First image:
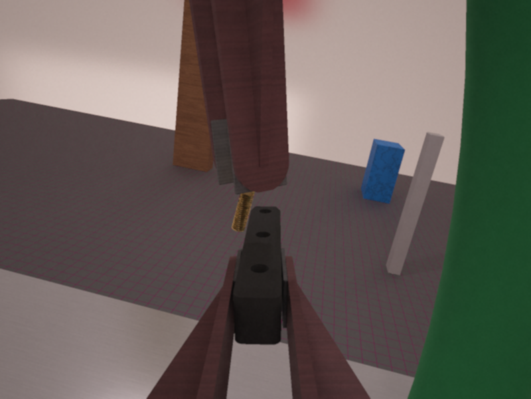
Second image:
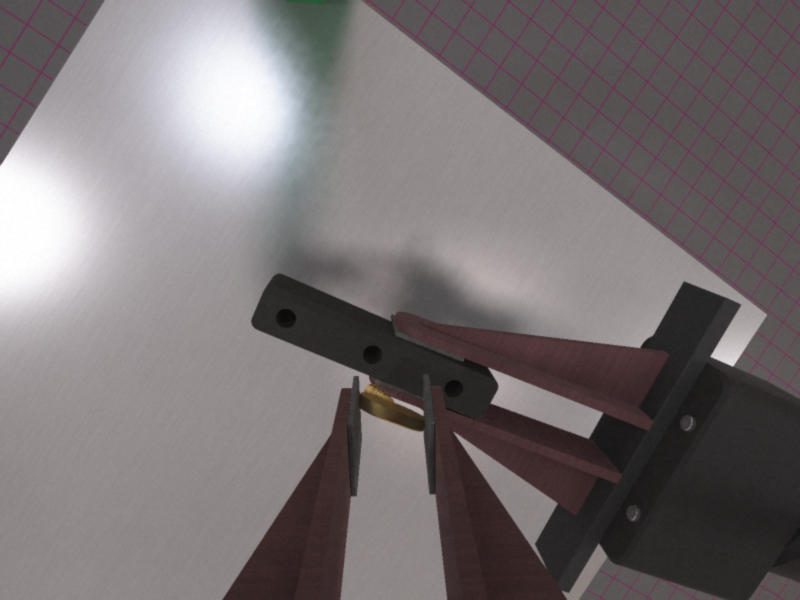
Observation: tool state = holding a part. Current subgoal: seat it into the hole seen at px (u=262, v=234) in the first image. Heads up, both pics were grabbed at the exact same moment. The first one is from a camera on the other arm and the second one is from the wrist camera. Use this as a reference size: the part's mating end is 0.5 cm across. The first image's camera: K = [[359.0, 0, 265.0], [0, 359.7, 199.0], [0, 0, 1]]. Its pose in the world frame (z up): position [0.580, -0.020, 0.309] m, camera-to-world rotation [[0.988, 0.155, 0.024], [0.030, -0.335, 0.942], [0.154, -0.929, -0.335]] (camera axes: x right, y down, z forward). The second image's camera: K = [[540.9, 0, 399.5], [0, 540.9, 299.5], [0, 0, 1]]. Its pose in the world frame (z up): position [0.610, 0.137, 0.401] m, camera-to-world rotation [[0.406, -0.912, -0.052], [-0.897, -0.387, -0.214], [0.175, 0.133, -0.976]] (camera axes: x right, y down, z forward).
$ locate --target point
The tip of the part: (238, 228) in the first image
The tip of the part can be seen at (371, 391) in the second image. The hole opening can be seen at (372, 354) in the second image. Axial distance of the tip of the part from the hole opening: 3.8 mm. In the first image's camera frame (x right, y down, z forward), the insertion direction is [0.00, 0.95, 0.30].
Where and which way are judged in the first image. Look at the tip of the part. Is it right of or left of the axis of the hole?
left

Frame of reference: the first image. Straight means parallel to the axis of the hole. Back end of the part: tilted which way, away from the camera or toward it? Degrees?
Toward the camera, 7°

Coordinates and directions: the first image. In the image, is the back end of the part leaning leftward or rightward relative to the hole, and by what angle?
Rightward, 14°

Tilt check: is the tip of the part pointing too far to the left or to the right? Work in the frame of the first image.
left

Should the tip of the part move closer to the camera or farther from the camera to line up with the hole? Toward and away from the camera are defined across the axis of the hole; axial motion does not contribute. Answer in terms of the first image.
farther

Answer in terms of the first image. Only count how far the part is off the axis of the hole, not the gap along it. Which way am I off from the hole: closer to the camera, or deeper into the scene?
Closer to the camera.
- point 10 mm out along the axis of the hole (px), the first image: (262, 209)
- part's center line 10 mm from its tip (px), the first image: (244, 204)
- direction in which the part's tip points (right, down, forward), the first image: [-0.25, 0.88, 0.39]
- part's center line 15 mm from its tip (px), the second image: (384, 405)
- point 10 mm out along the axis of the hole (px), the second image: (373, 368)
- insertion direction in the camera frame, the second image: [-0.08, -0.26, 0.96]
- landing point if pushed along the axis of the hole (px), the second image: (371, 386)
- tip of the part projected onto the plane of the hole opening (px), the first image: (238, 238)

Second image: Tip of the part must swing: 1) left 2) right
2

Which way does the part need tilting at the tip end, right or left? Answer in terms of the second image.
Right

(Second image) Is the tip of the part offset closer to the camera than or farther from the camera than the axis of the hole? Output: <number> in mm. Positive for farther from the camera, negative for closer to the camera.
+9.7

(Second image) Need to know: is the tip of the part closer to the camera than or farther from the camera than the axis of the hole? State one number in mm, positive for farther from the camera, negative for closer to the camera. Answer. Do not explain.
+9.7
